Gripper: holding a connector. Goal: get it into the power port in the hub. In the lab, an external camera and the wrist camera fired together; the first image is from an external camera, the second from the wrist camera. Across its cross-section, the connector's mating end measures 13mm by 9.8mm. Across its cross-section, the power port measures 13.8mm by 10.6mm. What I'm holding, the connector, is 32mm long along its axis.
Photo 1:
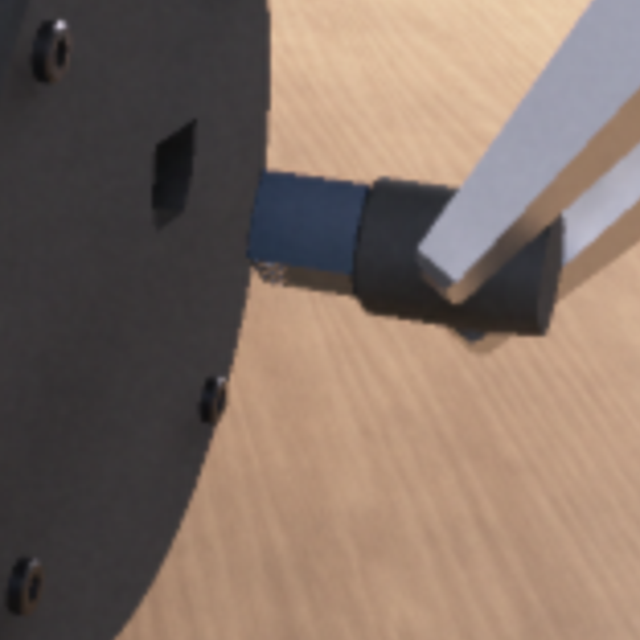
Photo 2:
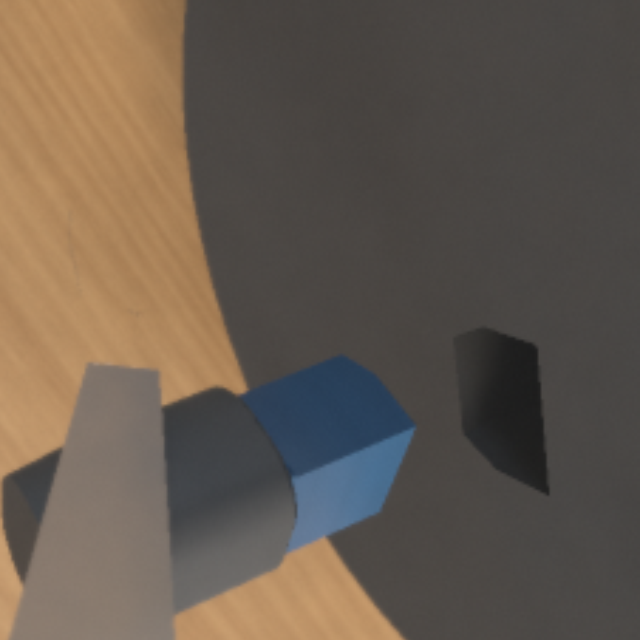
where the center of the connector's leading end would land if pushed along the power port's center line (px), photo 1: (170, 214)

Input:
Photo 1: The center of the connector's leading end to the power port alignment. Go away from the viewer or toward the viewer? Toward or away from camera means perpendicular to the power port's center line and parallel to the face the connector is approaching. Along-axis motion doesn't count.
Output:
toward
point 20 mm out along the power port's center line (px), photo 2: (306, 480)
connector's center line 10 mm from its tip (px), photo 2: (268, 467)
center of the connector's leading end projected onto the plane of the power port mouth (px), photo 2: (465, 387)
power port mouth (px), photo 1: (173, 177)

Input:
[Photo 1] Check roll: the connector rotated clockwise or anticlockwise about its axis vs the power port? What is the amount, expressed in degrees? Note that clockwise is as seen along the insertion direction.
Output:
33 degrees clockwise

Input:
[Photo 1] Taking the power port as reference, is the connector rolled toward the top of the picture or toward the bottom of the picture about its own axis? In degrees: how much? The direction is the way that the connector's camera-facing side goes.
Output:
33 degrees up

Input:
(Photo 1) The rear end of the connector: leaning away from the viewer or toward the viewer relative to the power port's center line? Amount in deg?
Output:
1 degree away

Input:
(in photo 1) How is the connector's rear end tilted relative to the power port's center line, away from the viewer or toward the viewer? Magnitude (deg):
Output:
1 degree away
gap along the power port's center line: 10.9 mm
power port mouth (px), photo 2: (498, 403)
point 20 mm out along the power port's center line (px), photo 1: (346, 203)
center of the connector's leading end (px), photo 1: (263, 229)
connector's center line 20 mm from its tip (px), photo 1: (442, 256)
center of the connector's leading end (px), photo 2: (365, 426)
